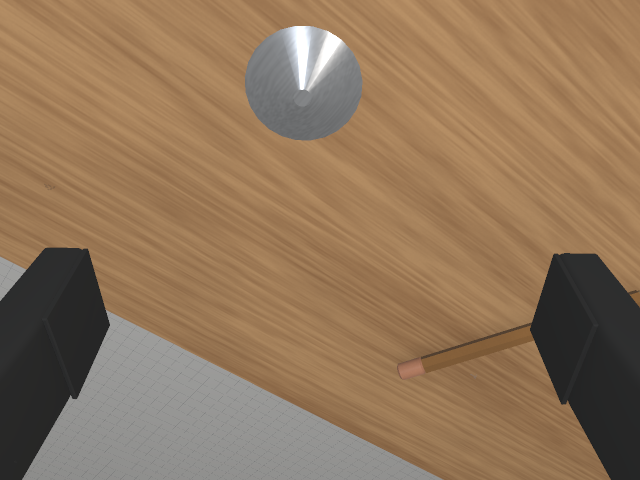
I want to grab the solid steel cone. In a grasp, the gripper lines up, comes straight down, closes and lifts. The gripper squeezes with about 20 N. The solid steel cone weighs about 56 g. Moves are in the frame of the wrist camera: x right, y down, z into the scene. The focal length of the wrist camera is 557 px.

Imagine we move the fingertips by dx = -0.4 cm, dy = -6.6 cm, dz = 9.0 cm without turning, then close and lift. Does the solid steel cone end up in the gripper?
No

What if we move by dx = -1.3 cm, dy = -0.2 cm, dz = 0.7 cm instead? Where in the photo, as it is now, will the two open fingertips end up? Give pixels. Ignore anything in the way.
(54, 275) and (468, 279)

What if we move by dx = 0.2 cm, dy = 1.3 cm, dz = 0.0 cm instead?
(107, 350) and (548, 354)

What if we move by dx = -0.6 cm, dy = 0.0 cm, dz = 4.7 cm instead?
(142, 274) and (455, 277)

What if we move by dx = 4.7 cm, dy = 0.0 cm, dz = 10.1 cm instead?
(322, 265) and (558, 268)

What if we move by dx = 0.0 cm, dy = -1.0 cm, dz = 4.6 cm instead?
(162, 241) and (478, 245)
